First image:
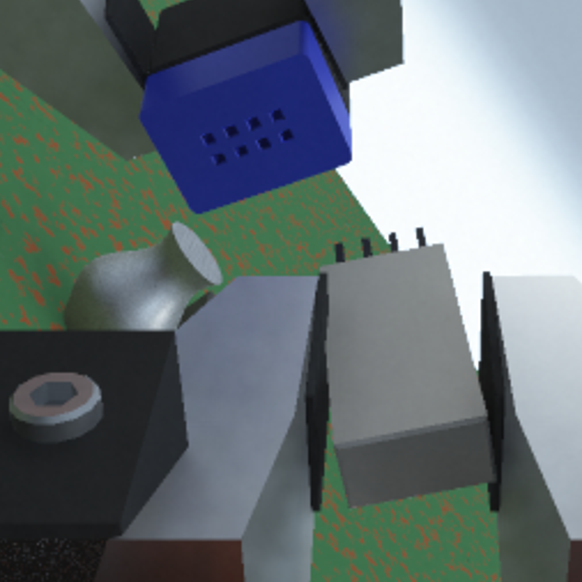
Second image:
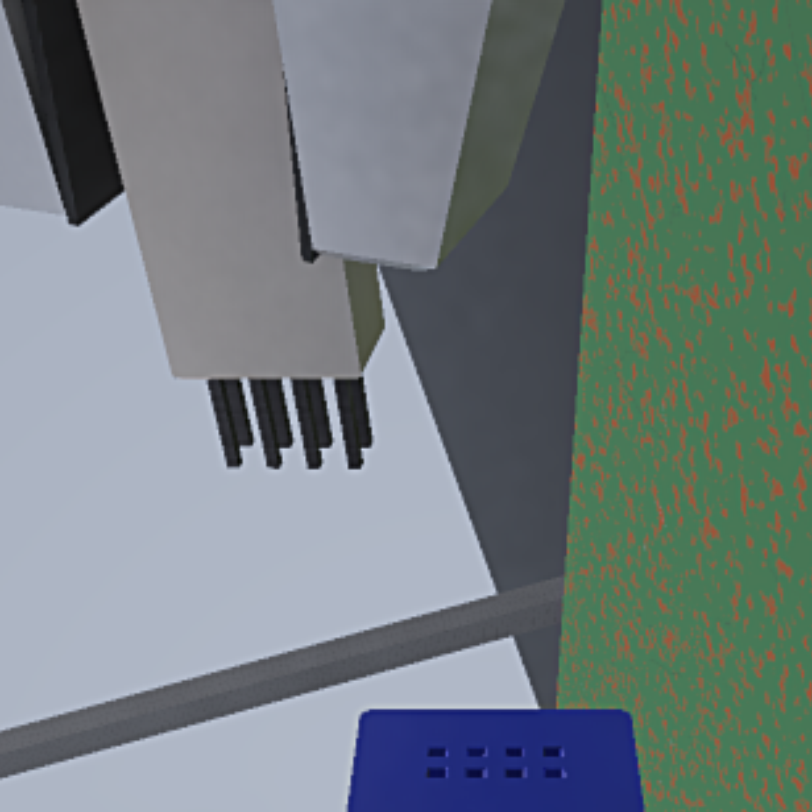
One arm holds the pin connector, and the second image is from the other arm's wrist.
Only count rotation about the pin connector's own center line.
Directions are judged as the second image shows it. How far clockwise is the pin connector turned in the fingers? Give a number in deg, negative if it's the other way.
-10
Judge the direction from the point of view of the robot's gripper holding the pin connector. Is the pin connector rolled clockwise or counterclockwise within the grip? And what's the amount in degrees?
Counterclockwise, 10°
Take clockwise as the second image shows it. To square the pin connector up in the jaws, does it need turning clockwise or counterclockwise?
Clockwise
